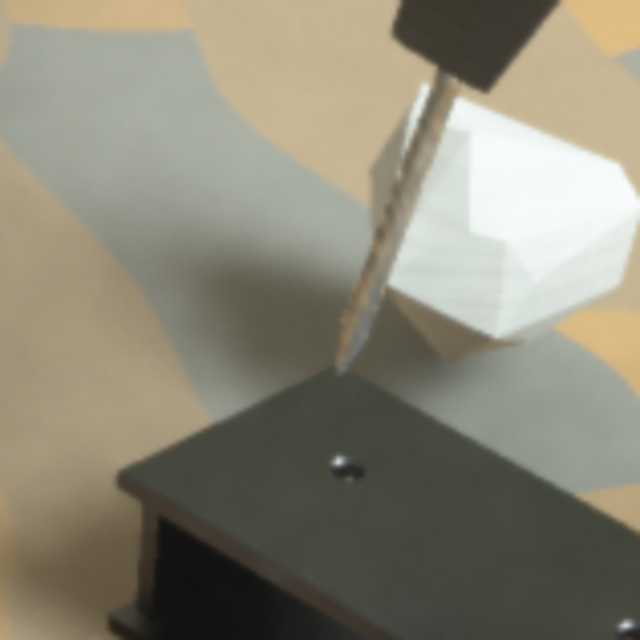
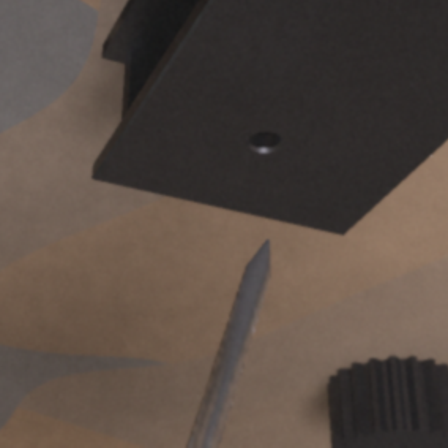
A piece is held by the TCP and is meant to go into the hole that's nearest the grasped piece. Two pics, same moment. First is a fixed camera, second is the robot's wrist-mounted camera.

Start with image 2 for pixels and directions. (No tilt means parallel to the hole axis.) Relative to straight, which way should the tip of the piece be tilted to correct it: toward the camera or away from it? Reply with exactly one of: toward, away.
toward
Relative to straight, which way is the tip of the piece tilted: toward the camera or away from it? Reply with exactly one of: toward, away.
away
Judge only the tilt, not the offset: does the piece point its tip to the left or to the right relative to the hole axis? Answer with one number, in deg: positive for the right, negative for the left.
+15.3
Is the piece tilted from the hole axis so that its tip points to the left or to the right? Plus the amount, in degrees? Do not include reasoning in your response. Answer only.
Right, 15.3°
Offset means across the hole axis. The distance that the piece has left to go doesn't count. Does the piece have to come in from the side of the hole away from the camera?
Yes
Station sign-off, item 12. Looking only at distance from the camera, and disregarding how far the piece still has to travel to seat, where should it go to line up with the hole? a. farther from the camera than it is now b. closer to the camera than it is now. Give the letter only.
b
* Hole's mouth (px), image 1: (347, 469)
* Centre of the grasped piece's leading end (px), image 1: (338, 373)
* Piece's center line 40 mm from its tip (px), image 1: (440, 101)
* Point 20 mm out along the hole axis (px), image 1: (360, 343)
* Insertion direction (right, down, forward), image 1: [-0.09, 0.82, 0.56]
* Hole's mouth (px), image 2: (265, 142)
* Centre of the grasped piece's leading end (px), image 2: (268, 240)
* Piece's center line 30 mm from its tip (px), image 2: (208, 430)
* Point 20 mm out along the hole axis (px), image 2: (268, 266)
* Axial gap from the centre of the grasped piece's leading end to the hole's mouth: 14.6 mm
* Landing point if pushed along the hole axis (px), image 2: (265, 152)
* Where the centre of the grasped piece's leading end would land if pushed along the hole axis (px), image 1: (329, 465)
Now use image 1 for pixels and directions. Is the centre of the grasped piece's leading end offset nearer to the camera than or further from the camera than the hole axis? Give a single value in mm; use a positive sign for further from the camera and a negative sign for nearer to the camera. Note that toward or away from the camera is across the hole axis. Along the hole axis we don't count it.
+0.6
